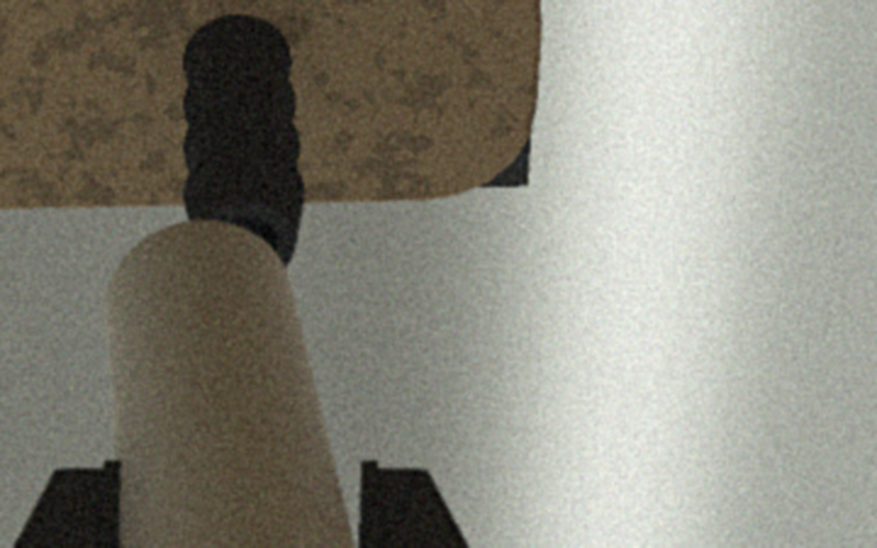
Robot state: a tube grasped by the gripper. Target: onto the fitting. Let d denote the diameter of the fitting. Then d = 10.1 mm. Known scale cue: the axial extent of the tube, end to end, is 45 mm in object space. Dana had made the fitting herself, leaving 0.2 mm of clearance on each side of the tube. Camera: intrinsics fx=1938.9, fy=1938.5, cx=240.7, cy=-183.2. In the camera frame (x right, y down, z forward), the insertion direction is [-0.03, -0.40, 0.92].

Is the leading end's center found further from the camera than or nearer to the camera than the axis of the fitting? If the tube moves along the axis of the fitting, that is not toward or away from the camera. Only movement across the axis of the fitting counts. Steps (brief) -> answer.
Leading end at (198,302), fitting at (246,243)
Gap along the axis ≈ 11.0 mm
Pushed straight on, it lands at (197,215)
Its miss has a component of 29.7 px nearer to the camera
Scale that way ≈ 10.51 px/mm
Offset = 29.7 / 10.51 = 2.8 mm
Answer: Nearer

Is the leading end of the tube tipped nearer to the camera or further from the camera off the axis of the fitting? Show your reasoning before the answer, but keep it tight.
If it were straight, the tube would be seen about 38° from end-on
It's seen about 31° from end-on
Its tail end leans 38 - 31 = 7° nearer to the camera, so its leading end points further from the camera
Answer: Further

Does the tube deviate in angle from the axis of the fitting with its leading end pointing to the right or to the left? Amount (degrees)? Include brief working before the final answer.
Leading end at (198,302)
20 mm back along its center line: (223,465)
If it were straight, that would be at (201,498)
The difference has a component of 24.1 px to the right
At about 15.62 px/mm, that's 24.1 / 15.62 = 1.5 mm
Its tail end leans asin(1.5 / 20) = 4° that way, so its leading end points to the left
Answer: Left, 4 degrees

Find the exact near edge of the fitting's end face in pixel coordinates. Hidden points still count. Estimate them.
(245,201)

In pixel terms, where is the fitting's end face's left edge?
(197,245)

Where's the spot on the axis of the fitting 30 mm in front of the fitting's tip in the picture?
(260,518)

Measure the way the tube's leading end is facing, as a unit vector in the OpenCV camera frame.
[-0.10, -0.28, 0.95]
